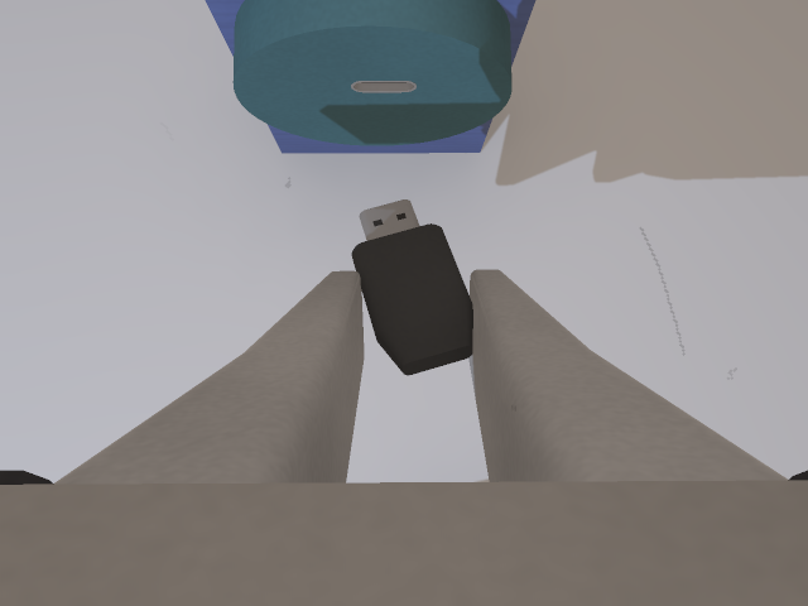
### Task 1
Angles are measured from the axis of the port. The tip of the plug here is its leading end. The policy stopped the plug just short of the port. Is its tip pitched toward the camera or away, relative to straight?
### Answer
Its tip is pitched away from the camera.
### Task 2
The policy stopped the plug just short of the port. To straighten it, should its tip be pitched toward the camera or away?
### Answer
Its tip should be pitched toward the camera.
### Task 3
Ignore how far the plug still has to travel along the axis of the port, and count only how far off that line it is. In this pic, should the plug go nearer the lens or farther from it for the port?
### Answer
Nearer
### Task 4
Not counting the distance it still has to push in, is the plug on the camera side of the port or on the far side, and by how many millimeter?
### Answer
On the far side, 6 mm.
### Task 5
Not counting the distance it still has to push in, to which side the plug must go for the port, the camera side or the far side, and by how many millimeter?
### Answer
To the camera side, 6 mm.
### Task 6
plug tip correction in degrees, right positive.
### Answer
15
